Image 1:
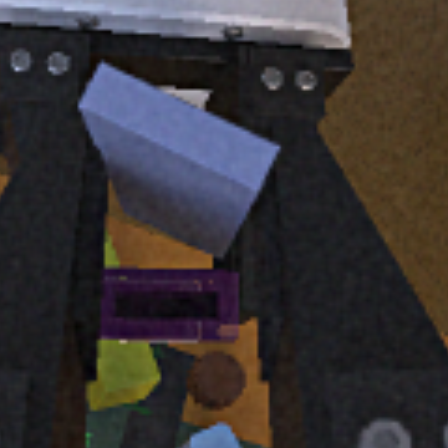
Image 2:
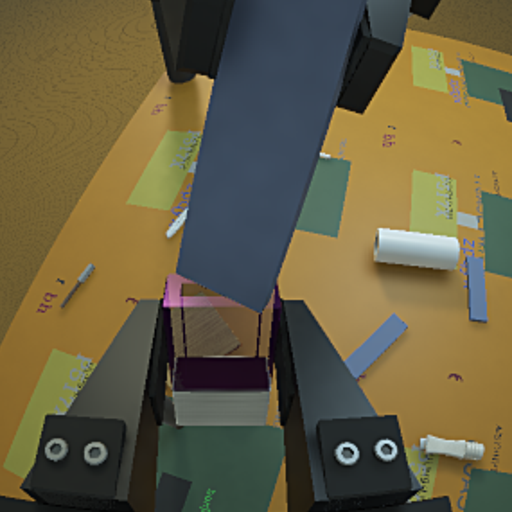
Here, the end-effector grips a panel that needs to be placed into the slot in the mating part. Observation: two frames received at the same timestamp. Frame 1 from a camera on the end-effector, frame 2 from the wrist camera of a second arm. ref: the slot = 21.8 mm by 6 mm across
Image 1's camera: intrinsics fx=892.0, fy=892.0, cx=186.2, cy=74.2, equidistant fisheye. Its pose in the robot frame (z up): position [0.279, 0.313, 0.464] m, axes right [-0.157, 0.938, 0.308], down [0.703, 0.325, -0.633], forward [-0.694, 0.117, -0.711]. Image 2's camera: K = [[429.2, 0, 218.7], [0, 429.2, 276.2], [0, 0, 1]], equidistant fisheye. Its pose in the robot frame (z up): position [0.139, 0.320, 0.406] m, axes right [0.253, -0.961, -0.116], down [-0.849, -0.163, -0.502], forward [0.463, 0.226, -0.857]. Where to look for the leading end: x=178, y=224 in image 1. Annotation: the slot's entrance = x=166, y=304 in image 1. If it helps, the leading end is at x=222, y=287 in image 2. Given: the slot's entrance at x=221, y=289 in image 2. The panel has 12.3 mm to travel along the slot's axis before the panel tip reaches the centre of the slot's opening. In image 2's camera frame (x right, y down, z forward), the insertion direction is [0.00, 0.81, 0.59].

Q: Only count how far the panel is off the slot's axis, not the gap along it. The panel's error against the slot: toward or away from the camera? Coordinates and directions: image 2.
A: Toward
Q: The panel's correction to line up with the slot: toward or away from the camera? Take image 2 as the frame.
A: Away
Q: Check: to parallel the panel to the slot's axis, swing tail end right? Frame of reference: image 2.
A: No
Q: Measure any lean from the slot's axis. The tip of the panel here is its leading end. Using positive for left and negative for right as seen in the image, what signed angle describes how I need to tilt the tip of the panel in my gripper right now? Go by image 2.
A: -12°
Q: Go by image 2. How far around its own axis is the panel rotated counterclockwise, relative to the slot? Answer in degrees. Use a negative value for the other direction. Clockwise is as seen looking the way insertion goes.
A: -26
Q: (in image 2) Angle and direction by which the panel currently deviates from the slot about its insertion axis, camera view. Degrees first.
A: 26° clockwise
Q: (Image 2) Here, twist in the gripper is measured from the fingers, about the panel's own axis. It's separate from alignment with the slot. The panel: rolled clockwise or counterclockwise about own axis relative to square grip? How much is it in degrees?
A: Clockwise, 26 deg
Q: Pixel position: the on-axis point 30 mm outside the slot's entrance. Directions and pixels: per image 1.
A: x=200, y=297
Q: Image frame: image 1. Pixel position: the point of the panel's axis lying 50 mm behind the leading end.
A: x=178, y=178
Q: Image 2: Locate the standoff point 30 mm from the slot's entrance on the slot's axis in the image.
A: x=221, y=185
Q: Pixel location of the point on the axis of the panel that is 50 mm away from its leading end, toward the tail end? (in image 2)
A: x=283, y=58
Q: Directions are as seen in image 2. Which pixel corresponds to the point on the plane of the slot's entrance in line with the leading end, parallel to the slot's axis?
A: x=222, y=328
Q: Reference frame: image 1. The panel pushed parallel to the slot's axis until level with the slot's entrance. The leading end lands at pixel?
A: x=166, y=231
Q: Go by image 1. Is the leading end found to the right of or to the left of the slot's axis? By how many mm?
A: 0 mm
